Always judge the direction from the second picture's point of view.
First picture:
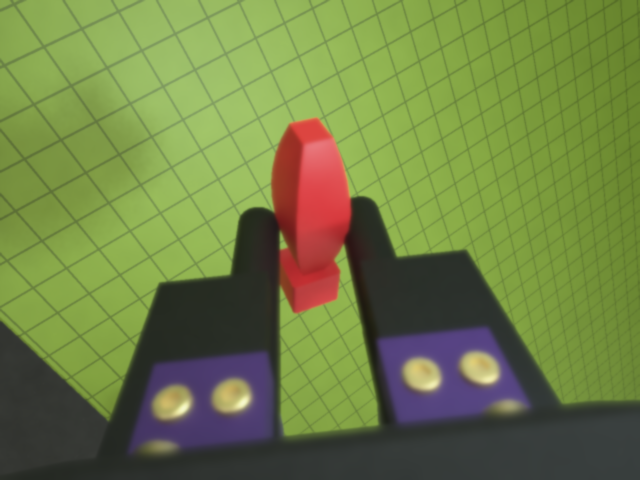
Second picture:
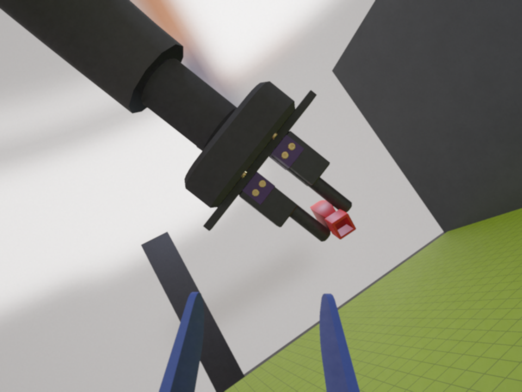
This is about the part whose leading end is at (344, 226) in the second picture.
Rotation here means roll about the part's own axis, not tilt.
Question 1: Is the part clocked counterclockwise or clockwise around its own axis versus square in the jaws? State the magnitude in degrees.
19° clockwise
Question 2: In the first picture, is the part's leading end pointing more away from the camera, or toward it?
Away
